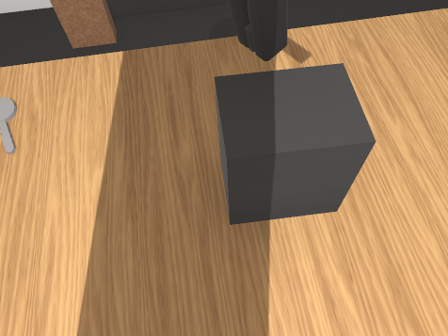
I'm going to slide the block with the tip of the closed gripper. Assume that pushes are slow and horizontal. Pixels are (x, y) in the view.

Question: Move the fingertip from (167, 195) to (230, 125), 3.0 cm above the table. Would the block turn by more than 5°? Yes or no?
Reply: Yes
